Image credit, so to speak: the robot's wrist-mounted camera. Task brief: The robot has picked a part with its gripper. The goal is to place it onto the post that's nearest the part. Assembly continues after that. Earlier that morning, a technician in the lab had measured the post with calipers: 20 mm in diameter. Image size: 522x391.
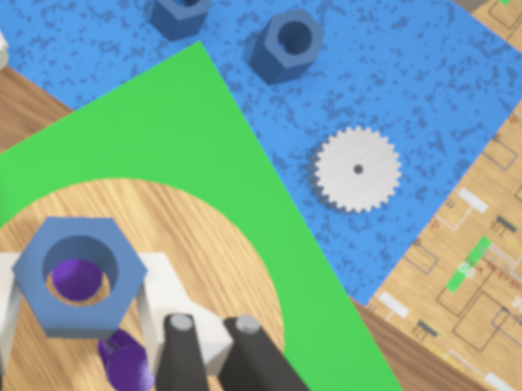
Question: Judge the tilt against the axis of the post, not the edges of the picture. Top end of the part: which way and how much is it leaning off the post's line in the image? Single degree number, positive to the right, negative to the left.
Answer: 3°
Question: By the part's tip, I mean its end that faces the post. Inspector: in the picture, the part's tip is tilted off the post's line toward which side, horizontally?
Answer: Left
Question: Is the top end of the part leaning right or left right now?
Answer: Right
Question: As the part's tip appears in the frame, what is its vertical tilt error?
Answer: Tip tilted down
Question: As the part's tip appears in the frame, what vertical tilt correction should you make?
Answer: Tip tilted up
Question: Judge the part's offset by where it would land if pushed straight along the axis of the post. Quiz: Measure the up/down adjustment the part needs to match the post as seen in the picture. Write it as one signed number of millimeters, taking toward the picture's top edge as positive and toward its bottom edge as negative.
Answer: +5 mm
